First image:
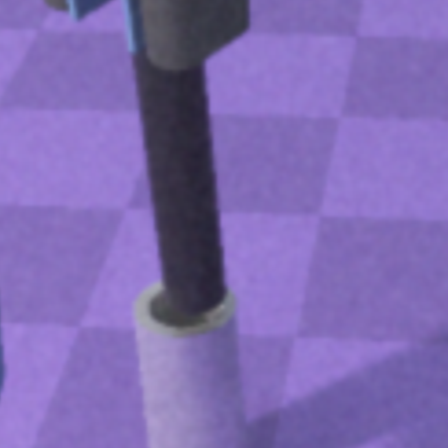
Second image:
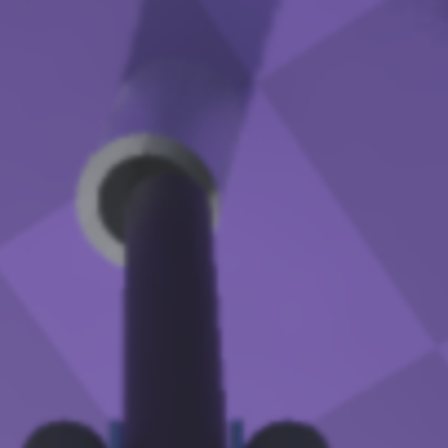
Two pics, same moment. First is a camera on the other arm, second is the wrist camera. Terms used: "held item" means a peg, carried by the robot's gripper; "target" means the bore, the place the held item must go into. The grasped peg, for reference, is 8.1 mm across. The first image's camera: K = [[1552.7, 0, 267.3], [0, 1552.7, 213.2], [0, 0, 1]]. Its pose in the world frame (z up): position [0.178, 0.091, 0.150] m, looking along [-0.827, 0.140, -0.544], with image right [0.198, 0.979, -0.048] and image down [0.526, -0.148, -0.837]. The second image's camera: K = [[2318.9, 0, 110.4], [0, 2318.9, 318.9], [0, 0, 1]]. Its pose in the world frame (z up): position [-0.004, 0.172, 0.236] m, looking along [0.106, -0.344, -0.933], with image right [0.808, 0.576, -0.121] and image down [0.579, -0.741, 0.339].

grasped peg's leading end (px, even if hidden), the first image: (195,295)
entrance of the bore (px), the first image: (185,305)
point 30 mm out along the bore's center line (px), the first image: (165,102)
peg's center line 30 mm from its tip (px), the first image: (174,113)
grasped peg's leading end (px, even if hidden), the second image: (168,210)
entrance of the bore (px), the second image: (147,203)
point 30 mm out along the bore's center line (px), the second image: (108,312)
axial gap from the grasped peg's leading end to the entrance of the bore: 2.4 mm
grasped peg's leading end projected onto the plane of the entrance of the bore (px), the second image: (170,203)
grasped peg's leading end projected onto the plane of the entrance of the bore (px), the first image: (197,311)
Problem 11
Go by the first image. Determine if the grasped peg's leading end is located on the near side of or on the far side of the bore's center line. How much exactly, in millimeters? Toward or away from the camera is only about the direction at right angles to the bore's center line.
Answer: near side, 1.5 mm
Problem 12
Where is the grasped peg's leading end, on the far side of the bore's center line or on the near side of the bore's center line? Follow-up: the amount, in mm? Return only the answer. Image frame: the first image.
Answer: near side, 1.5 mm
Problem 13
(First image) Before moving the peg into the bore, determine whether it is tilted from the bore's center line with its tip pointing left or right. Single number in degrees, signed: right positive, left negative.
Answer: 1
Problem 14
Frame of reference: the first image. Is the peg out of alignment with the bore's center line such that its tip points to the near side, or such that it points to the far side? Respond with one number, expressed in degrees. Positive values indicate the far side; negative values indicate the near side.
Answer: 9
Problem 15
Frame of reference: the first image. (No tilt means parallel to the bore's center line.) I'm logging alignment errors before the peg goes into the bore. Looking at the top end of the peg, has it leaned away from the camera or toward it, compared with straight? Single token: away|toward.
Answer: toward
